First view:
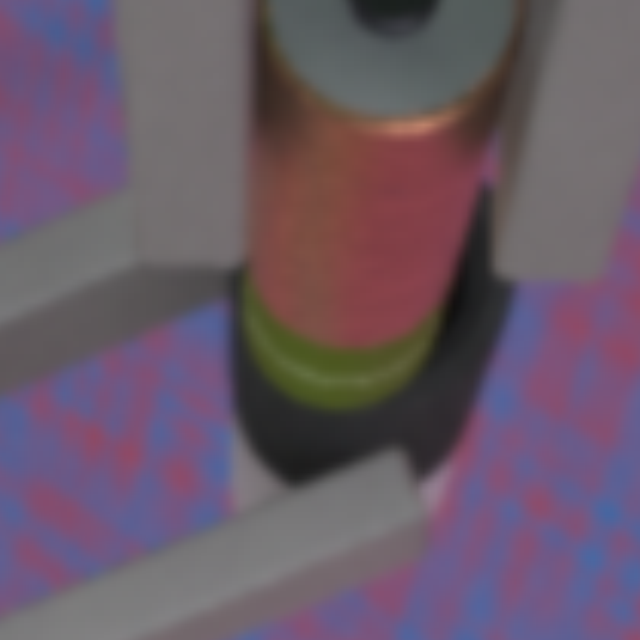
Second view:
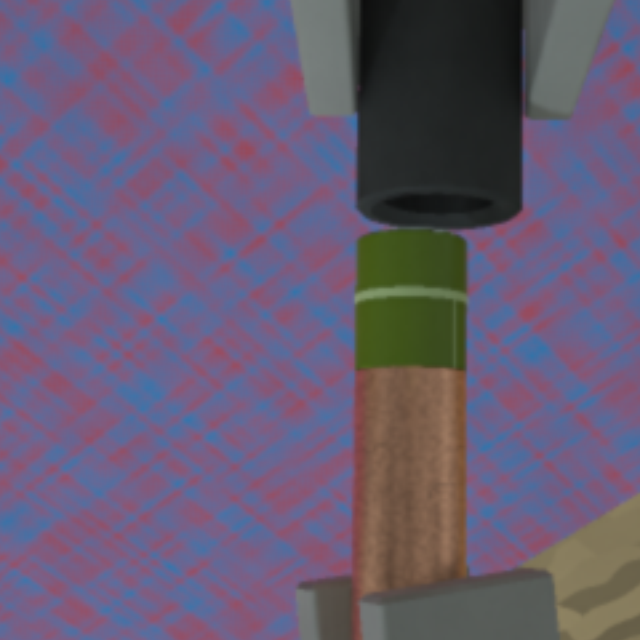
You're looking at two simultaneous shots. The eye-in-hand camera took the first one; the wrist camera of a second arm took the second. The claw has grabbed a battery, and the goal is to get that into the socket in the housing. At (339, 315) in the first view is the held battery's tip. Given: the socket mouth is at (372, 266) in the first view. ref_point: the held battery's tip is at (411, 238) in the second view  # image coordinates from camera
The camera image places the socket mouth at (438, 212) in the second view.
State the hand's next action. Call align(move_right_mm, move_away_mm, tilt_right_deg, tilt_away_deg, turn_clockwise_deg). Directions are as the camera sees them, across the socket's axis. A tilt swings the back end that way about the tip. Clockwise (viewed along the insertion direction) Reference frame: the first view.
align(1.4, 3.9, 0, -1, 0)
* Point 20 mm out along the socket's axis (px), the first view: (392, 150)
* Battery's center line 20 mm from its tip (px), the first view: (359, 197)
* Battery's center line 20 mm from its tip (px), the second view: (410, 451)
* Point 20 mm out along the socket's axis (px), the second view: (436, 417)
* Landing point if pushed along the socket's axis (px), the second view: (412, 203)
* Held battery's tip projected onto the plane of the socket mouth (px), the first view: (337, 331)
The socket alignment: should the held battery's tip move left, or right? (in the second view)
Right
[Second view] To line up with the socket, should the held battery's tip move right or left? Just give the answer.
Right
